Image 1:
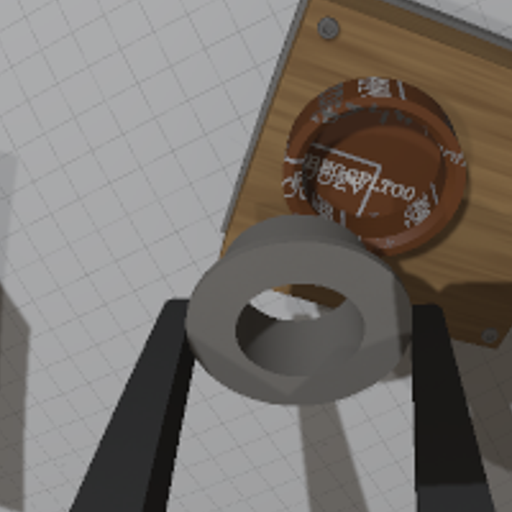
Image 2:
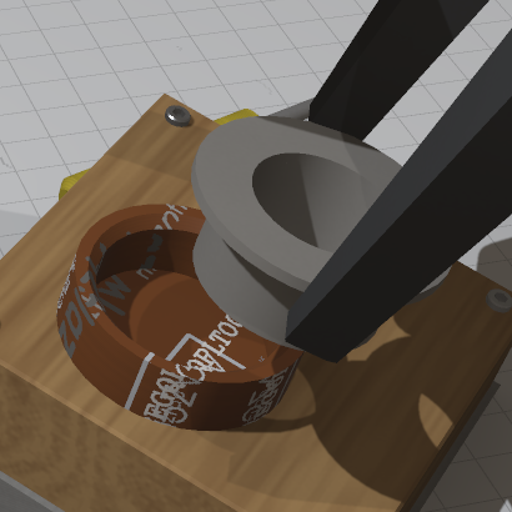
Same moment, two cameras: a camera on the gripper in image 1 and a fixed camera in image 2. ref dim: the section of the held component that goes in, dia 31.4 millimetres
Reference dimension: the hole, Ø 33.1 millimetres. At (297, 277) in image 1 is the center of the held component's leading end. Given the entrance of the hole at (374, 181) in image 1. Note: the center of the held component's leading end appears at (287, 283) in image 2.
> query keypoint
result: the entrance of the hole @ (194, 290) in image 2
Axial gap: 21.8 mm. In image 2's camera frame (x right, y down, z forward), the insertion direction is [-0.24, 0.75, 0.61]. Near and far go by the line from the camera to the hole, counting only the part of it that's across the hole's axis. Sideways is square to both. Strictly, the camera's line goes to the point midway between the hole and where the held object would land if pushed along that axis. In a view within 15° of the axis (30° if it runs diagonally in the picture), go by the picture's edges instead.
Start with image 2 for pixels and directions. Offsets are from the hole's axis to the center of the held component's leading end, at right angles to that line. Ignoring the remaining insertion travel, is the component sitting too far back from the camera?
No.
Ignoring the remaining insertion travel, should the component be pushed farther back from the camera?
Yes.
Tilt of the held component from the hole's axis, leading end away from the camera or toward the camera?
toward
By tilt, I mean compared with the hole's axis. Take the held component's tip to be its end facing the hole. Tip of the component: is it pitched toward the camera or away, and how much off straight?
Toward, 5°
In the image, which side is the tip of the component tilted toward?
Left
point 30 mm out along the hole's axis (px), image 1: (382, 258)
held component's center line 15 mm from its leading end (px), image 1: (299, 327)
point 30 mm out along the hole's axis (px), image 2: (248, 159)
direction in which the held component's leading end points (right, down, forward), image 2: [-0.29, 0.78, 0.55]
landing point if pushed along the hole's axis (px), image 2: (245, 377)
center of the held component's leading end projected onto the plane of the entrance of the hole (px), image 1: (301, 221)
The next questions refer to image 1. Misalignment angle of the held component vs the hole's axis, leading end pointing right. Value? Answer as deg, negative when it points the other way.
-5
